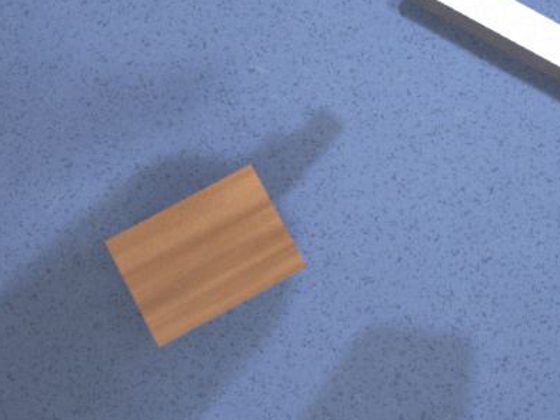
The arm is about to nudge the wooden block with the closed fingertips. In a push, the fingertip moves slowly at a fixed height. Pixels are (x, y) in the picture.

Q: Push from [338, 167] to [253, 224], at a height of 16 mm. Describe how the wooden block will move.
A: It slides along with almost no turn.
